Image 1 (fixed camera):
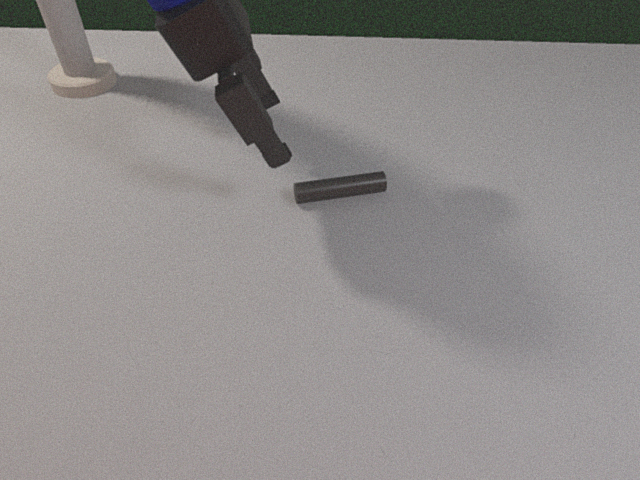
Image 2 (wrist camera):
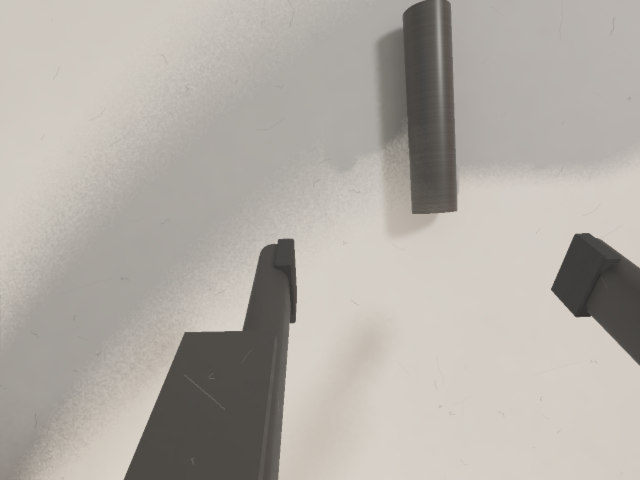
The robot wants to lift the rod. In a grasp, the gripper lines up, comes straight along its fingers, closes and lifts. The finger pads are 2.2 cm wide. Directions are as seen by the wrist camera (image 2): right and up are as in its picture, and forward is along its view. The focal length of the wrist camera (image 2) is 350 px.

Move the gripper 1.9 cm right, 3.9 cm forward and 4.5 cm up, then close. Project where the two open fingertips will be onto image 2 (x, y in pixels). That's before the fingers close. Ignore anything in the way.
[343, 162] and [545, 159]

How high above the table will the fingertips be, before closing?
3.3 cm

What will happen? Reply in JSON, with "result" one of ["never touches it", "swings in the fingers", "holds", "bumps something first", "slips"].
{"result": "never touches it"}
